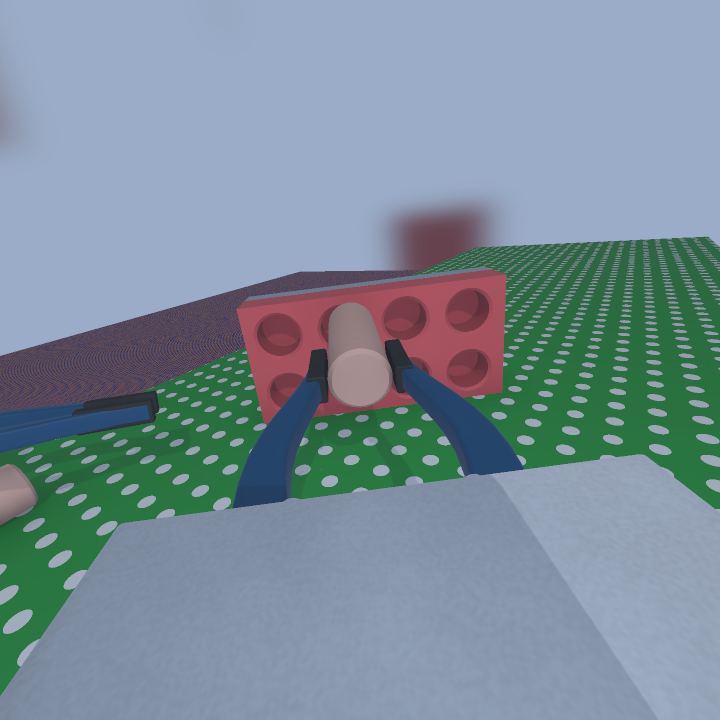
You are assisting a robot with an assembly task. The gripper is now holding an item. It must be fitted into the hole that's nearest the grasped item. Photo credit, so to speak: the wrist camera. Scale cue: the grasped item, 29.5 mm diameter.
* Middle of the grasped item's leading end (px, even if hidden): (350, 323)
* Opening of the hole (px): (342, 328)
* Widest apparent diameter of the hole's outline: 43 px
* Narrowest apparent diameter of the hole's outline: 41 px
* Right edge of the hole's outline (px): (363, 326)
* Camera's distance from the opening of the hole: 25.6 cm
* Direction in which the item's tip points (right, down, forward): [-0.06, -0.38, 0.92]
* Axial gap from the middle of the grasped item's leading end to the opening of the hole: 10.9 mm
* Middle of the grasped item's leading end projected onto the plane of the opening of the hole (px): (350, 318)
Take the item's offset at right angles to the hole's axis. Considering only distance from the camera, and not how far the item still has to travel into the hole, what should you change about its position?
Move it farther from the camera
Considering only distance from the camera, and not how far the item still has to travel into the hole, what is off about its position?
It is too close to the camera
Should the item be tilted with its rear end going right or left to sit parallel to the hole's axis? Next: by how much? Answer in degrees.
0°
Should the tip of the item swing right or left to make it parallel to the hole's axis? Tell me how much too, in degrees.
0°
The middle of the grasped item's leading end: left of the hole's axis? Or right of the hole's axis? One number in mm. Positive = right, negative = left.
+6.3
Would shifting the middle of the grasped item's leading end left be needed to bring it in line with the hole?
Yes
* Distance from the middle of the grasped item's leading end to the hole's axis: 8.9 mm
